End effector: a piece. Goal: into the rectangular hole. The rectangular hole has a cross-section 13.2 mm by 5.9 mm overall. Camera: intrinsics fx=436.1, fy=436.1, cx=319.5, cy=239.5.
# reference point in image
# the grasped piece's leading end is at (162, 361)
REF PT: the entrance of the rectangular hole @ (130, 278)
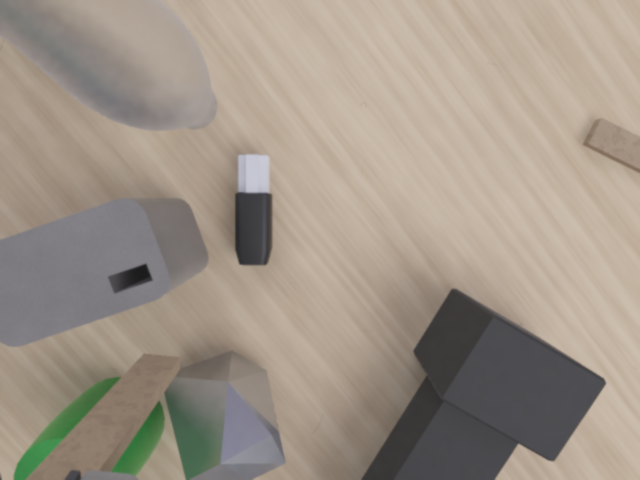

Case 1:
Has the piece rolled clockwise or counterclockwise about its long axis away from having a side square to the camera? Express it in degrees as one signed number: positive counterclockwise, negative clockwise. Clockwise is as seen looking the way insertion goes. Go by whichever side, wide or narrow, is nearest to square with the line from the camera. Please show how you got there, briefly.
Across its tip, its midline runs from (143, 359) to (180, 362)
Square to the camera, that would run from (147, 350) to (176, 371)
So it's rolled about 33° counterclockwise
=> 33

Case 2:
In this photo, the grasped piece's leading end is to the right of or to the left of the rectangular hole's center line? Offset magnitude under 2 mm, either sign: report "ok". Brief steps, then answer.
Tip at (162, 361), rectangular hole at (130, 278)
Gap along the axis ≈ 1.7 mm
Pushed straight in, it lands at (164, 359)
Its miss has a component of 30.5 px right
Scale that way ≈ 3.13 px/mm
Offset = 30.5 / 3.13 = 9.7 mm
=> Right

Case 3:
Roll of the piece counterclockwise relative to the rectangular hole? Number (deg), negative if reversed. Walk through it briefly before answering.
Across its tip, its midline runs from (143, 359) to (180, 362)
Matched to the rectangular hole, that would run from (145, 366) to (179, 355)
So it's rolled about 25° clockwise
=> -25

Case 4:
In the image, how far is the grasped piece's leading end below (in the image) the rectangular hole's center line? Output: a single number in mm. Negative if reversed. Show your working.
Tip at (162, 361), rectangular hole at (130, 278)
Gap along the axis ≈ 1.7 mm
Pushed straight in, it lands at (164, 359)
Its miss has a component of 80.7 px toward the bottom of the picture
Scale that way ≈ 3.06 px/mm
Offset = 80.7 / 3.06 = 26.4 mm
=> 26.4

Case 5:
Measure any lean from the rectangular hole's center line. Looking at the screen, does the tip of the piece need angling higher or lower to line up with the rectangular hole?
Lower

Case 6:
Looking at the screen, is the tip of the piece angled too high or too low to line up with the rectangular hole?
Too high
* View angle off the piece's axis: 30 degrees
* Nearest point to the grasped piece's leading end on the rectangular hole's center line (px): (127, 279)
